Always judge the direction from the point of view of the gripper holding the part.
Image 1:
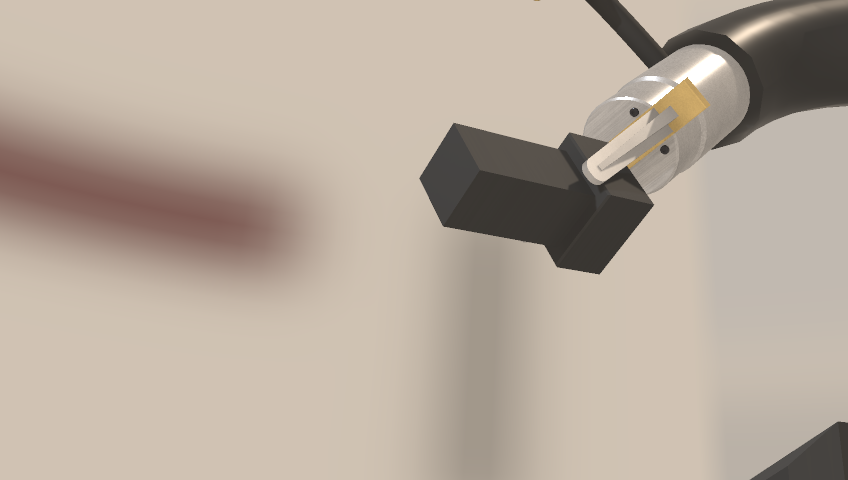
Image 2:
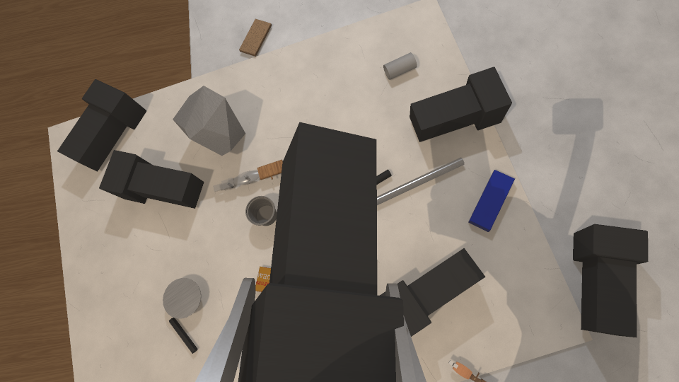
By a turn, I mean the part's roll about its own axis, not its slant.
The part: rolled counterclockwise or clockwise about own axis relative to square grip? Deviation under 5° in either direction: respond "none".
Clockwise
